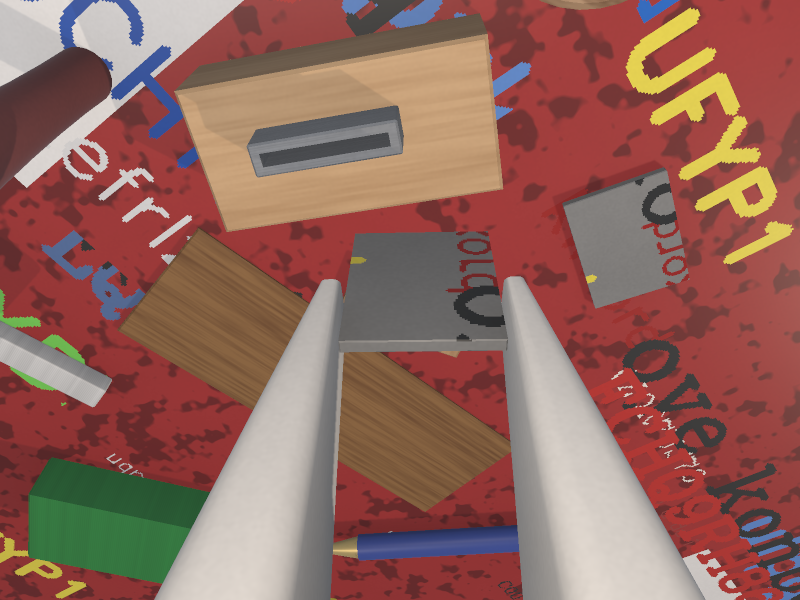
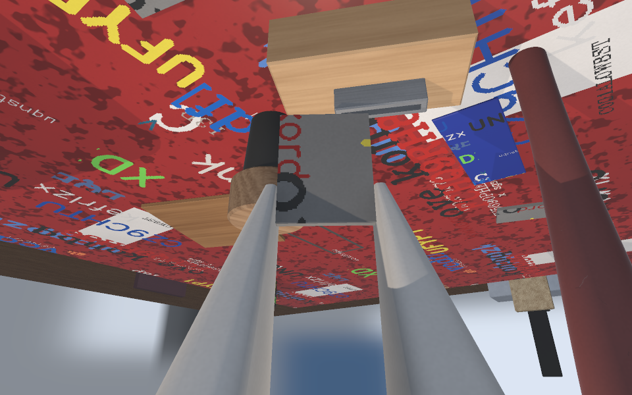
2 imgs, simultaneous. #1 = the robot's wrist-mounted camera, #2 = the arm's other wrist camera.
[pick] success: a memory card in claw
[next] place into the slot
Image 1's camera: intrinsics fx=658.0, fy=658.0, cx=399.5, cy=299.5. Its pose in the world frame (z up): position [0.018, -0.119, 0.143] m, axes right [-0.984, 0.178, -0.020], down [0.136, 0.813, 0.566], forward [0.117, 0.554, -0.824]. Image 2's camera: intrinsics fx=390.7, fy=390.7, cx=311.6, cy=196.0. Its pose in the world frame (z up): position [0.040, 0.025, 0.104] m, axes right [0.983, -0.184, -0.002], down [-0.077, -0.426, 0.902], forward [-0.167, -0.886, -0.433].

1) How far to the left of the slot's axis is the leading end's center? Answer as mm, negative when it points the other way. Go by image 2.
+16.5

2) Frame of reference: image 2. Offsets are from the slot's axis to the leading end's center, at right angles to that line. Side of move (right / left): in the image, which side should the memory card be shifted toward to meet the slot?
Right

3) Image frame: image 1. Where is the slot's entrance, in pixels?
(324, 150)

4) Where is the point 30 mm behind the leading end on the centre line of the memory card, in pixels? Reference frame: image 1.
(422, 337)

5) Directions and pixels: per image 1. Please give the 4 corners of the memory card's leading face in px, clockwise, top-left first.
(355, 232), (487, 230), (487, 240), (356, 242)

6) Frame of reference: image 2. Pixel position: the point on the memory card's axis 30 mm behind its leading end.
(325, 216)

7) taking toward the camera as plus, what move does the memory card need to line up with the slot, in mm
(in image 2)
-14.2 mm

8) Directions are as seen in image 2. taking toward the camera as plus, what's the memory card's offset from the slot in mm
+14.2 mm

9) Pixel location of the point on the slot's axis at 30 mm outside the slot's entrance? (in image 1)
(301, 226)

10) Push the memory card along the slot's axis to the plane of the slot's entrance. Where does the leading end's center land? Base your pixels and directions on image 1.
(421, 209)

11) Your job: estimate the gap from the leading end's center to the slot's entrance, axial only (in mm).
11.0 mm

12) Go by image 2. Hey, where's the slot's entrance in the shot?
(380, 111)

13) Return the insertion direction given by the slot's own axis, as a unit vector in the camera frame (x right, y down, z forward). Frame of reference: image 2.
[0.00, -0.90, 0.43]

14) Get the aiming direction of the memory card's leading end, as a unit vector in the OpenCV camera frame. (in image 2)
[0.00, -0.90, 0.43]

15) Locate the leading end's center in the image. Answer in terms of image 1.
(421, 236)

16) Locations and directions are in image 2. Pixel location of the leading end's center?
(324, 115)

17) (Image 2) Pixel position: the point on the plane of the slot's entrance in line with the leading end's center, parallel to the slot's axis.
(323, 84)

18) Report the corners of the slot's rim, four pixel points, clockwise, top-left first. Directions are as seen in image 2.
(341, 113), (421, 104), (420, 109), (342, 118)

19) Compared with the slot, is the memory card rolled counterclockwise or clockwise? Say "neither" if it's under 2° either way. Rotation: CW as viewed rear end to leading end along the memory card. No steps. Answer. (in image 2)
clockwise

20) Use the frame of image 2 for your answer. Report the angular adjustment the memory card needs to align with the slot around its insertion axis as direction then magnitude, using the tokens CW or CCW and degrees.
CCW 9

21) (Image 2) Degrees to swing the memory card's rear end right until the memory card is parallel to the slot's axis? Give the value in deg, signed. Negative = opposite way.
0

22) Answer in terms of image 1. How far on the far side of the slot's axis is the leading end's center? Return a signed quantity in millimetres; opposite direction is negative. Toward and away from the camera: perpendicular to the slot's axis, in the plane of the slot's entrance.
+9.4

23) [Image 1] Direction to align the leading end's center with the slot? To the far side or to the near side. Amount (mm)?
near side, 9.4 mm

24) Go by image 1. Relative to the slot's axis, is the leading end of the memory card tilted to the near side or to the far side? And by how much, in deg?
0°
